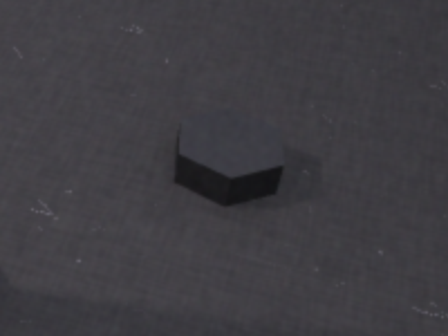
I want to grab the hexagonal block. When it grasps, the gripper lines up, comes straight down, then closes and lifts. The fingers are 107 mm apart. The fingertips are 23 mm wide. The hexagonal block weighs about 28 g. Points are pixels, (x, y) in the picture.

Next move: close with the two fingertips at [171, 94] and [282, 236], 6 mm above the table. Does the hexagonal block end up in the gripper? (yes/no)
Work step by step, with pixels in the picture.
Way in: clear.
The fingers overlap it by 12 mm from their tips.
Width at the pads: 45 mm
Once gripped, the pads press on it head-on.
Weight: about 28 g
Center of mass: [227, 155], 2 mm horizontally from the middle of where it's gripped
The pads can hold that.
Answer: yes
